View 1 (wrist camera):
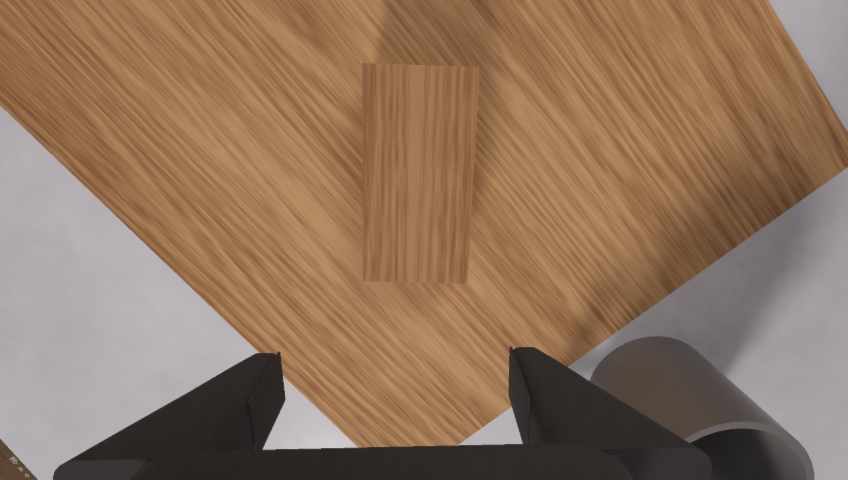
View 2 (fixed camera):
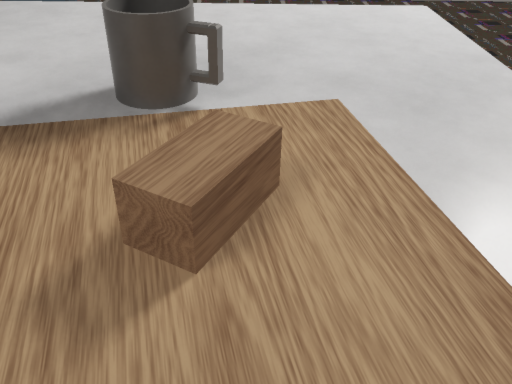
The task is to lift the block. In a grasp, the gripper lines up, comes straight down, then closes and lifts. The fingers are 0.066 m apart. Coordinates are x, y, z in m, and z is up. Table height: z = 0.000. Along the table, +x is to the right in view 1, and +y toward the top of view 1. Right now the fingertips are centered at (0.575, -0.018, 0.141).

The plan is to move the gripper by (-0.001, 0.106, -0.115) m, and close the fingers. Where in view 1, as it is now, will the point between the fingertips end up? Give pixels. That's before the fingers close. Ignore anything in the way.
(403, 38)

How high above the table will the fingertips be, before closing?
0.026 m

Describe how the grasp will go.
The fingers miss it, and close on air.

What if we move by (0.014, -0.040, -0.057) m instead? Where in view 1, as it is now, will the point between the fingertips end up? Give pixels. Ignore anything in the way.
(436, 385)

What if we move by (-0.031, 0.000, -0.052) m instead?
(324, 303)
